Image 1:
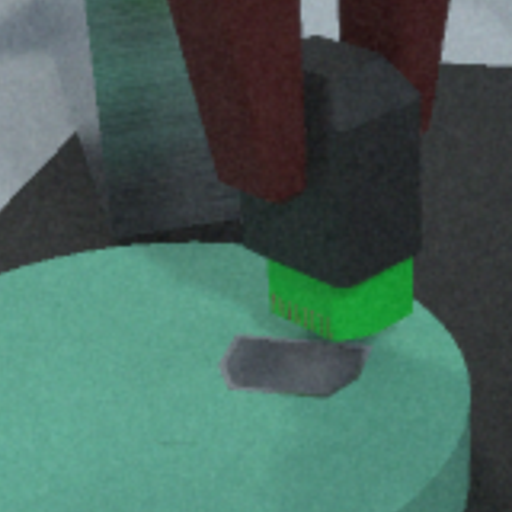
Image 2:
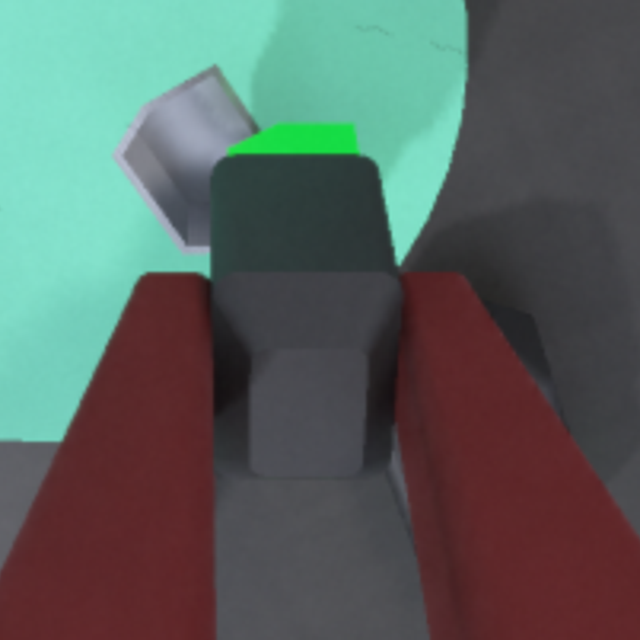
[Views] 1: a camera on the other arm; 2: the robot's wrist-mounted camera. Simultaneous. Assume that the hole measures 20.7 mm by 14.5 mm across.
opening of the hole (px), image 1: (290, 366)
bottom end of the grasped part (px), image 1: (334, 310)
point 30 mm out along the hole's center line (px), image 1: (280, 193)
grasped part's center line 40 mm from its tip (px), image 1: (323, 69)
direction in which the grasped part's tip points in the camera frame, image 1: [0.10, 0.83, 0.55]
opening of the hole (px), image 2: (206, 173)
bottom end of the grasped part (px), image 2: (288, 203)
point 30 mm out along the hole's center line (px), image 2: (208, 308)
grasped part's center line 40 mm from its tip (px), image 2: (306, 401)
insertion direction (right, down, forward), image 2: [0.00, -0.51, 0.86]
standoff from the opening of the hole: 6.2 mm
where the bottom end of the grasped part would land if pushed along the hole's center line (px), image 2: (286, 177)
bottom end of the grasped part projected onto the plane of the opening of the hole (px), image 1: (335, 344)

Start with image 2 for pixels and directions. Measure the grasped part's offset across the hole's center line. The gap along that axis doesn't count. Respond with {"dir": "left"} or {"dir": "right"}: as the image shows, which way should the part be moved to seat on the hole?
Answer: {"dir": "left"}

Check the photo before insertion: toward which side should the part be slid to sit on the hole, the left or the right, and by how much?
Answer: The left, 9.3 mm

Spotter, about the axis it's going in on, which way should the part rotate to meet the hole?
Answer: Counterclockwise

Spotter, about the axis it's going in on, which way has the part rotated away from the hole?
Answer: Clockwise

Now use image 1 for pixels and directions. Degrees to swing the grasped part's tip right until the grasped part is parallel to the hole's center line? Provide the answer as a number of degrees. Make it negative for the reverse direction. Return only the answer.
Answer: 0

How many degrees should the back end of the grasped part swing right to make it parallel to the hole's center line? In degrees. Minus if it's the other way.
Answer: 0
